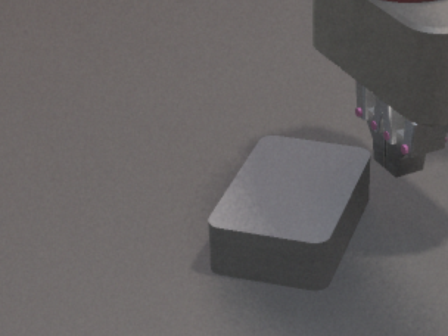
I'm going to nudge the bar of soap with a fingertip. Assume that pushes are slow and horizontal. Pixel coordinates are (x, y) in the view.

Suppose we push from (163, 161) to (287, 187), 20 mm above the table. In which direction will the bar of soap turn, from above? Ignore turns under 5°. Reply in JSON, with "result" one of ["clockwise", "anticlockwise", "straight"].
{"result": "clockwise"}
